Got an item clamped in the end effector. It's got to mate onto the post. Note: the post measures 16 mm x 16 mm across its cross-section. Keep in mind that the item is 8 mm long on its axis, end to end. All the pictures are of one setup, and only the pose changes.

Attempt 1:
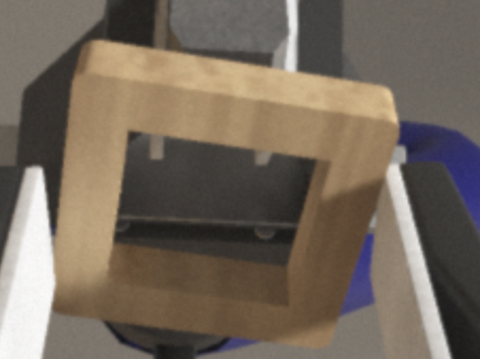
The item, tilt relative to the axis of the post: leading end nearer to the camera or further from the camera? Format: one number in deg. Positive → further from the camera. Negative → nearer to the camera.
+7.0

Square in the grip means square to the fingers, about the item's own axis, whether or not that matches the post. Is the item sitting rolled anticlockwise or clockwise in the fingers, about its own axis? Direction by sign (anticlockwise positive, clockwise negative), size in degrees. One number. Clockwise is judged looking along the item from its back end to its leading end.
-9.9
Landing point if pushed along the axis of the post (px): (215, 158)

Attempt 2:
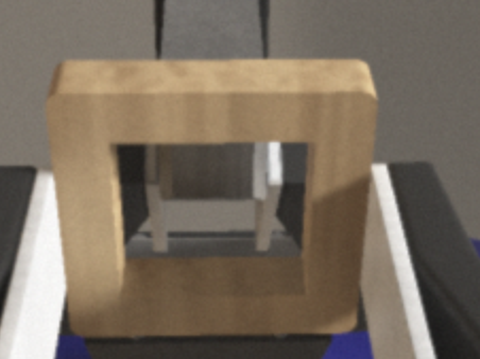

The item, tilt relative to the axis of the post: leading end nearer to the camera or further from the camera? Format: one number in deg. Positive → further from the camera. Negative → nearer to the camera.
0.0

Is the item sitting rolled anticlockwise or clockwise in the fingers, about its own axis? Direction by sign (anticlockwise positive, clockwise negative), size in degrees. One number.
0.0
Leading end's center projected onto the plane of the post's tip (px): (212, 165)

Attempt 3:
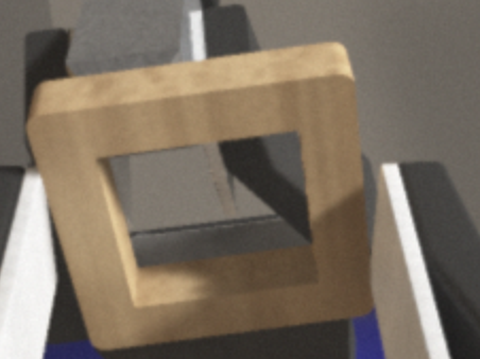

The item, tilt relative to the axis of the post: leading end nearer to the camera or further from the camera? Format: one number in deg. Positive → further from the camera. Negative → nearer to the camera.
-2.9

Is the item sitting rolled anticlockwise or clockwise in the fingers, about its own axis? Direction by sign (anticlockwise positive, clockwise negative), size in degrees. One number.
+8.3
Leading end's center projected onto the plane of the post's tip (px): (211, 171)

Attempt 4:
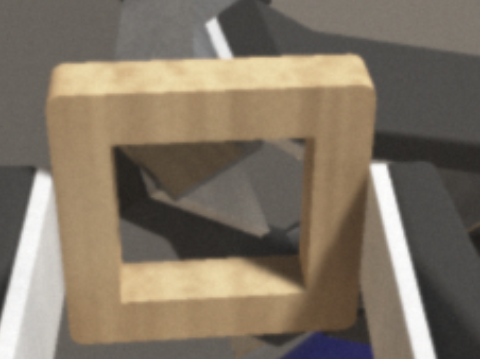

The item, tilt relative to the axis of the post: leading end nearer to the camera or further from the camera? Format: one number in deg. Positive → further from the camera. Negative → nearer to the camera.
+1.4

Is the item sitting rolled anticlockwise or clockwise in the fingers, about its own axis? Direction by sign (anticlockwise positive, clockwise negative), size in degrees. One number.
0.0
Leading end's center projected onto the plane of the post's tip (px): (210, 179)

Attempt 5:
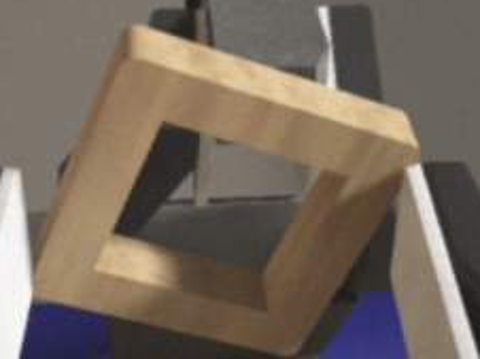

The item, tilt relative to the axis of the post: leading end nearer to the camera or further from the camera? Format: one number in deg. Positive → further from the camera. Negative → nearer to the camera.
-1.4

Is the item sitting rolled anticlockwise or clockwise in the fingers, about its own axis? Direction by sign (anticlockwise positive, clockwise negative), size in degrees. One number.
-22.6
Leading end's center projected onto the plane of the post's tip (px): (213, 161)
